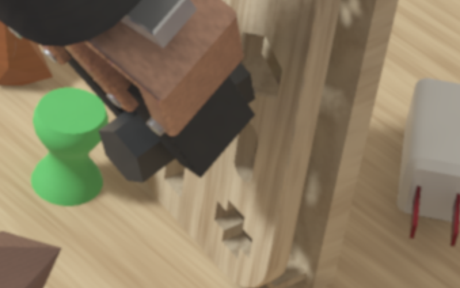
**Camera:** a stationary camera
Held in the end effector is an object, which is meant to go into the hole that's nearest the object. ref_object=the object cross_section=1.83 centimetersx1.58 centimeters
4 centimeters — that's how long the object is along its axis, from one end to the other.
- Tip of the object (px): (233, 73)
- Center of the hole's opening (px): (260, 65)
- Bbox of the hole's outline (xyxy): [240, 34, 280, 96]
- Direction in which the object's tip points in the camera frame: [0.75, -0.55, 0.37]
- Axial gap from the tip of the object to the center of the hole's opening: 8.7 mm
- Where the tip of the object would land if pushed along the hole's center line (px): (259, 64)
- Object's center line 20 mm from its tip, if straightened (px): (171, 97)
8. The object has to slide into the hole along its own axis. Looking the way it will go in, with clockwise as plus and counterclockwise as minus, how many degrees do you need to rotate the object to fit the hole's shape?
+8°
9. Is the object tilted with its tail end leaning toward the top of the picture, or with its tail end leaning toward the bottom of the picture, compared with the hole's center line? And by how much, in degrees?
Down, 14°
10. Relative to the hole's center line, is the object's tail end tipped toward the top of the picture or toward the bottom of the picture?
Down
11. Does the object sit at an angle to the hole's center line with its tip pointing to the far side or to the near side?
Near side
